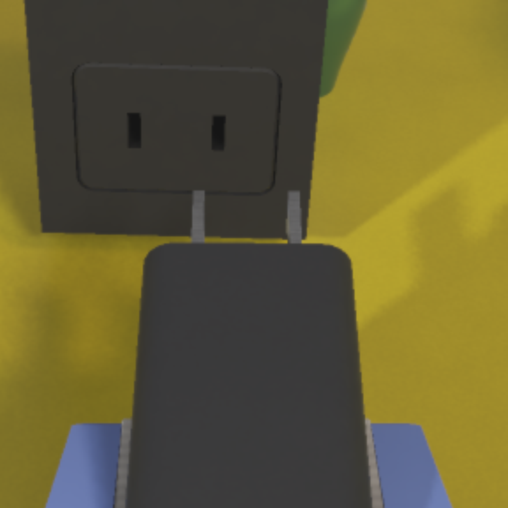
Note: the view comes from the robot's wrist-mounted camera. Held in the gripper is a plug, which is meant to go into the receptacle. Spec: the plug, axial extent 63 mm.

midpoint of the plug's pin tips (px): [246, 206]
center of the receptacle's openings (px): [176, 131]
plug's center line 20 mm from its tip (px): [246, 315]
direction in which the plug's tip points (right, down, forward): [0.01, -0.66, 0.75]
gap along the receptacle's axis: 23.3 mm
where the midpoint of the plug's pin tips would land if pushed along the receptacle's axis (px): [245, 101]
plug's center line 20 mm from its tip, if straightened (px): [246, 313]
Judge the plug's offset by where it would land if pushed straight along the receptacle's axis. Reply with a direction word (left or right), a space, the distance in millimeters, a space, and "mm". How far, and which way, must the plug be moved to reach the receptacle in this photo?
left 10.2 mm
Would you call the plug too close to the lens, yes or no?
Yes
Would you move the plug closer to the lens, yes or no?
No
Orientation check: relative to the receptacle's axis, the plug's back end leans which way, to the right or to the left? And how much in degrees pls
0°
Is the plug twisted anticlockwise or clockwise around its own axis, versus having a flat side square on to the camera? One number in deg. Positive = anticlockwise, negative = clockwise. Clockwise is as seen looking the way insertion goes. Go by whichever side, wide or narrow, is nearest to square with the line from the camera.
-1
